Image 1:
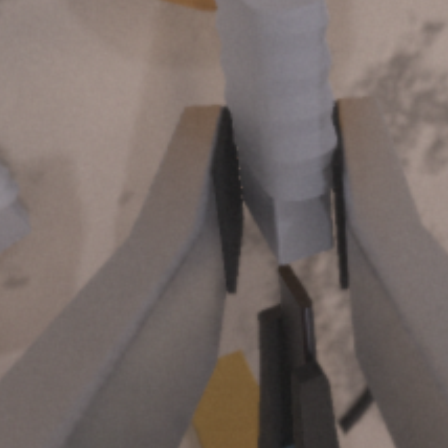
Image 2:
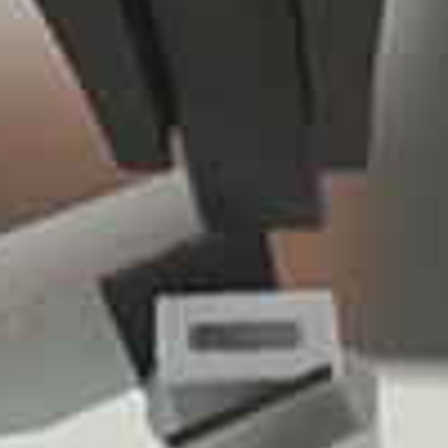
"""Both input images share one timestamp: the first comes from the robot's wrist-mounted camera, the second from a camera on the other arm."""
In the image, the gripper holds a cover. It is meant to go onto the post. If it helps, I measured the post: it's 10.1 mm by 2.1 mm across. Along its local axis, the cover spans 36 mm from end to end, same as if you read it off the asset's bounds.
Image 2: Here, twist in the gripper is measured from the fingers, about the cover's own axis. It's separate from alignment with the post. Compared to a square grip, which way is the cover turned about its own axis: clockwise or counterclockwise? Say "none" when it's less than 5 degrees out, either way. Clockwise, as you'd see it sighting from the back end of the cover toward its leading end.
counterclockwise
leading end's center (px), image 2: (245, 336)
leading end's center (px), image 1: (286, 223)
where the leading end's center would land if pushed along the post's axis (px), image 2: (221, 238)
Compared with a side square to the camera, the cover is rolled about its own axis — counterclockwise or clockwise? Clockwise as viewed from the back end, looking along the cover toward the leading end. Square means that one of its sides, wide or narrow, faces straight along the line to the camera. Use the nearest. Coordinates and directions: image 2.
counterclockwise
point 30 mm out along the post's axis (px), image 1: (279, 109)
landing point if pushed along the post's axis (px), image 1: (293, 303)
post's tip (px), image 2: (263, 217)
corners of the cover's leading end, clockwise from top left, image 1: (241, 199), (291, 185), (335, 249), (280, 267)
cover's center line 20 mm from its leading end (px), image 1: (274, 96)
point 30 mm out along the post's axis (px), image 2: (298, 403)
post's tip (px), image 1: (294, 285)
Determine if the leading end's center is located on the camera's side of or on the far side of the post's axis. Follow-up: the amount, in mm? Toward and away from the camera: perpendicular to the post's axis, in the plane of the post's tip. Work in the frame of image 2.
0.9 mm to the camera's side
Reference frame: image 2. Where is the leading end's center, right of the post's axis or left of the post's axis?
left
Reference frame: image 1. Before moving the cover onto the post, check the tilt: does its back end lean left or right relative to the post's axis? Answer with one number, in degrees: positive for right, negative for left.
0
